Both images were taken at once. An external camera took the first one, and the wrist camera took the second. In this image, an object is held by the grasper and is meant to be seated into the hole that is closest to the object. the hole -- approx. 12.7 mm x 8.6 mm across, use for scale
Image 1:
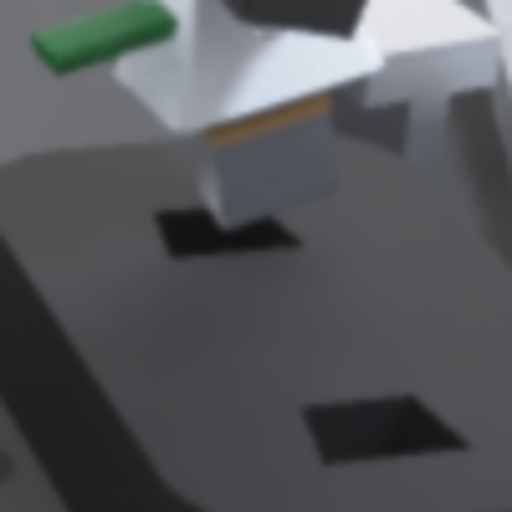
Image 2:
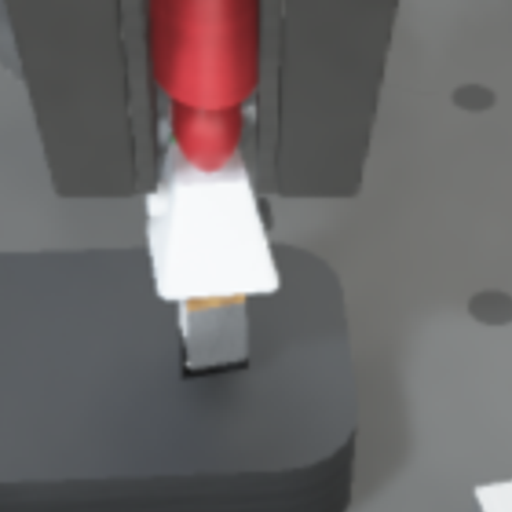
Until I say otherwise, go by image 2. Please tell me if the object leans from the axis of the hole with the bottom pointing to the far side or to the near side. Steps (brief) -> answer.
Bottom at (213, 344)
30 mm back along its center line: (205, 114)
If it were straight, that would be at (206, 143)
The difference has a component of 34.4 px to the far side
At about 5.52 px/mm, that's 34.4 / 5.52 = 6.2 mm
Its tail end leans asin(6.2 / 30) = 12° that way, so its bottom points to the near side
So: near side
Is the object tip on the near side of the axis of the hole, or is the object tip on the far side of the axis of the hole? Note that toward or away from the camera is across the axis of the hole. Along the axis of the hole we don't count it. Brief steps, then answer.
Image 2: bottom at (213, 344), hole at (213, 343)
Image 1: bottom at (261, 194), hole at (221, 229)
Let g be the gap along the axis, d the offset away from image 2's camera, and s the offset to the right in image 2
s ≈ 0.0 mm
In image 2 it looks -0.2 mm out along the axis: 0.72 g + 0.69 d = -0.2
In image 1 it looks 3.4 mm out along the axis: 0.89 g - 0.18 d + 0.42 s = 3.4
Solving: g = 3.1 mm, d = -3.5 mm
So: near side
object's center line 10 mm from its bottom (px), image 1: (250, 95)
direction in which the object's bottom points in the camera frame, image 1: [0.15, 0.85, 0.50]
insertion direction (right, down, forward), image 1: [-0.05, 0.89, 0.46]
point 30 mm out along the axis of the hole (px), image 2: (206, 147)
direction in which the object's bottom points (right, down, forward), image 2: [0.02, 0.75, 0.66]
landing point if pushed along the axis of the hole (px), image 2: (214, 362)
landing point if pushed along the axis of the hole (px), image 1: (258, 226)
